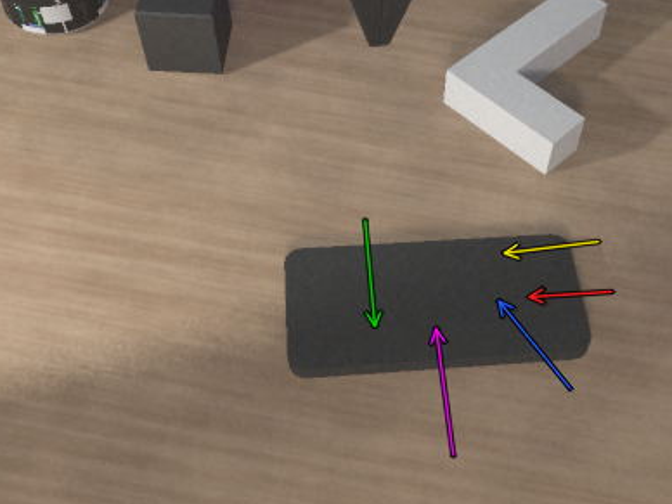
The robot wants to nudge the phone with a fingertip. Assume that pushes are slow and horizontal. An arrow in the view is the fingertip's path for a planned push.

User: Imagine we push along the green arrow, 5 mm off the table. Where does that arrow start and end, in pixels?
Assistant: From (365, 220) to (374, 326)

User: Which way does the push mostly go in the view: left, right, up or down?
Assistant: down

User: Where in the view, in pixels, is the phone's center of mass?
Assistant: (434, 302)

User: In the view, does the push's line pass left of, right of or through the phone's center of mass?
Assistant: Left of it

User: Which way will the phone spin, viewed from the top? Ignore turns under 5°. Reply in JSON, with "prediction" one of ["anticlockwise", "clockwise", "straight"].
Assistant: {"prediction": "anticlockwise"}
